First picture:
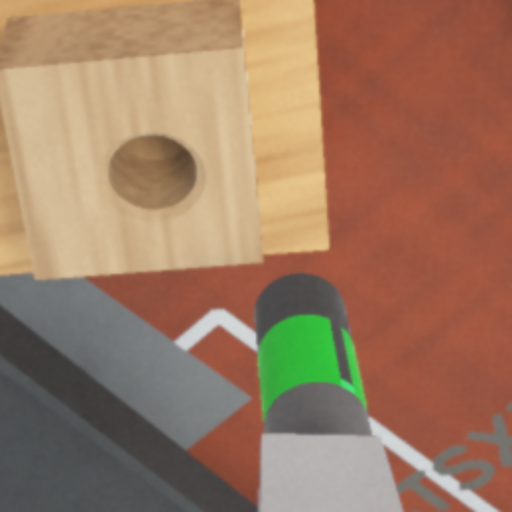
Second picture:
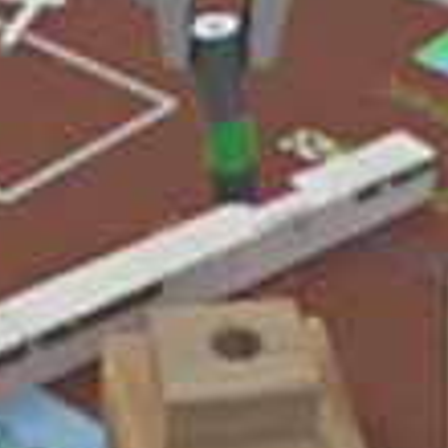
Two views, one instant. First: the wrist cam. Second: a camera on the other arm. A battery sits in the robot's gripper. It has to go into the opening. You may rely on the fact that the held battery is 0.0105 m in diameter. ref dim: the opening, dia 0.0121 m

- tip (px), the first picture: (299, 311)
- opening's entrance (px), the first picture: (152, 177)
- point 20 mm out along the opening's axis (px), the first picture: (148, 270)
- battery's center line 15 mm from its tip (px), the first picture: (310, 386)
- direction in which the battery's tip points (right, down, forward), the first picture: [0.02, -0.34, 0.94]
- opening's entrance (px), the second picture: (238, 340)
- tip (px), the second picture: (236, 194)
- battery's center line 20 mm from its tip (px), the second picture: (227, 120)
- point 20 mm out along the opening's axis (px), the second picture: (242, 269)
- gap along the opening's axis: 28.1 mm
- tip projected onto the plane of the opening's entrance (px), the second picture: (230, 292)
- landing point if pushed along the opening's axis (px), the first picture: (284, 174)
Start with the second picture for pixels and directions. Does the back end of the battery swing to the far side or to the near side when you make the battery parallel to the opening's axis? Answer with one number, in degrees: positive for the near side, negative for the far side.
-1
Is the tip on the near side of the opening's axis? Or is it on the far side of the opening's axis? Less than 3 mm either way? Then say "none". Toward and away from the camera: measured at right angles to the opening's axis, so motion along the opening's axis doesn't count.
far side
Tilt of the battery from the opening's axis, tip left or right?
right
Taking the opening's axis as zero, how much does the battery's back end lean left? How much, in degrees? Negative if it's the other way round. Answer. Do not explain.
9
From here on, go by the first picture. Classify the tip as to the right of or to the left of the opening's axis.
right
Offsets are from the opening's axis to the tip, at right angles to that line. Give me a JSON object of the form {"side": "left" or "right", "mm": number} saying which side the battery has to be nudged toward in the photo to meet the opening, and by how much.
{"side": "left", "mm": 17.6}
